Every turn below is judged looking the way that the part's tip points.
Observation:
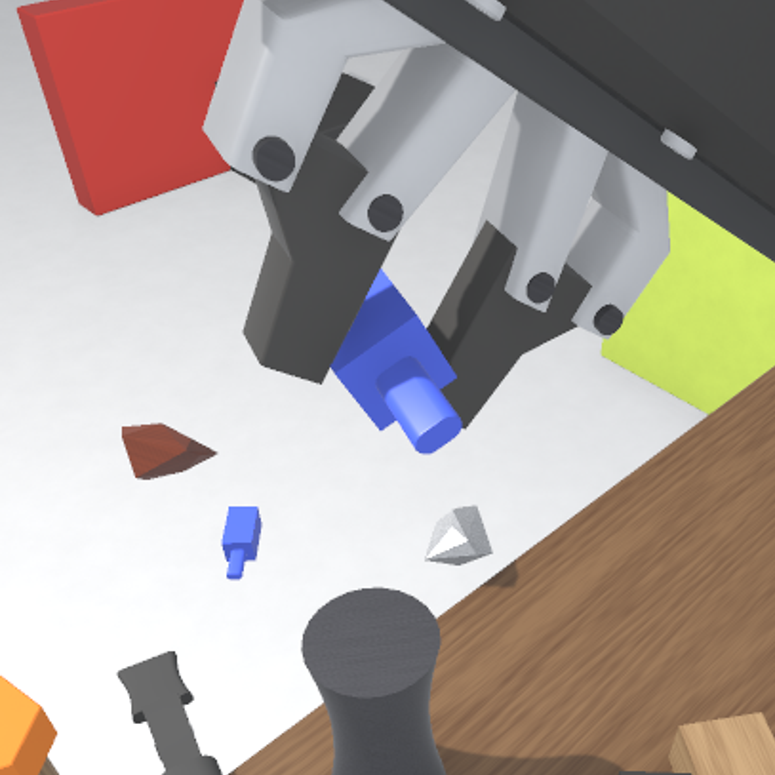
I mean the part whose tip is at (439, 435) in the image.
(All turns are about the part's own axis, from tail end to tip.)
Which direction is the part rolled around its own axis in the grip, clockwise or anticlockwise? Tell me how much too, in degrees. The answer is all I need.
29.9 degrees anticlockwise
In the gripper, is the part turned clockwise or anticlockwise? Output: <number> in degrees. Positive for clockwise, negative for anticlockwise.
-29.9
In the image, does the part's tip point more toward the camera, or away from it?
Toward
